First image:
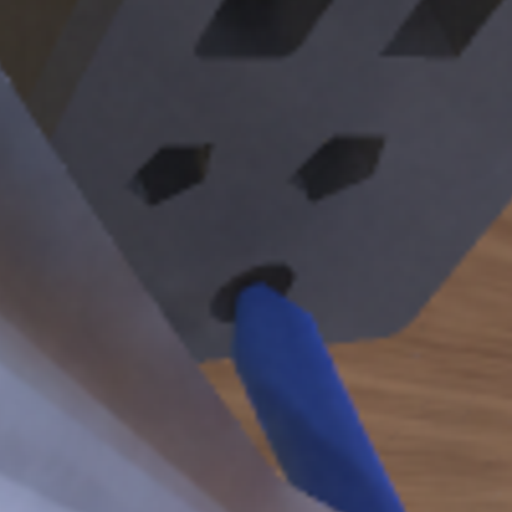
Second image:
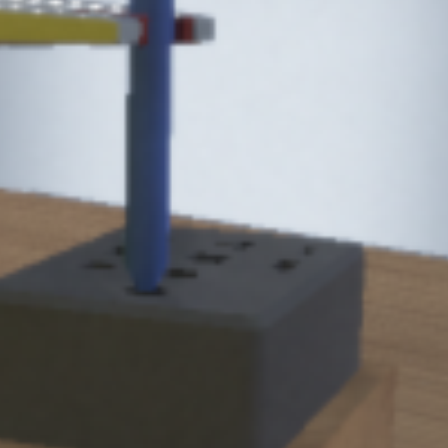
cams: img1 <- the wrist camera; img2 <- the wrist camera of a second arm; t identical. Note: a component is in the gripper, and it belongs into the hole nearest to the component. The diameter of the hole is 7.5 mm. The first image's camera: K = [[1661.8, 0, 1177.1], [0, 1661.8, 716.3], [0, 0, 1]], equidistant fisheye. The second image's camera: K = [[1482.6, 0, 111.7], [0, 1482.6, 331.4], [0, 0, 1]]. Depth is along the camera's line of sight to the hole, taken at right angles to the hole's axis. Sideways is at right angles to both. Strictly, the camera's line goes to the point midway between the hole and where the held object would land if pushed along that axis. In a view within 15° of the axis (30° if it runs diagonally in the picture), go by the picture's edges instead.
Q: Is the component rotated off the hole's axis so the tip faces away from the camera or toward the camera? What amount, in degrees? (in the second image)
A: 0 deg
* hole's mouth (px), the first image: [251, 293]
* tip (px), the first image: [251, 294]
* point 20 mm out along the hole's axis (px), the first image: [349, 502]
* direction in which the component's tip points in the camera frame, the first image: [-0.52, -0.86, 0.00]
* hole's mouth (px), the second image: [145, 290]
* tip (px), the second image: [145, 289]
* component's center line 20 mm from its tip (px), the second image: [147, 168]
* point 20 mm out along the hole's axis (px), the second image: [148, 169]
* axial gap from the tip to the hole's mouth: 0.2 mm
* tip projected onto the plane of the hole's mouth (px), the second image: [145, 290]
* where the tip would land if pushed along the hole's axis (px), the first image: [251, 292]
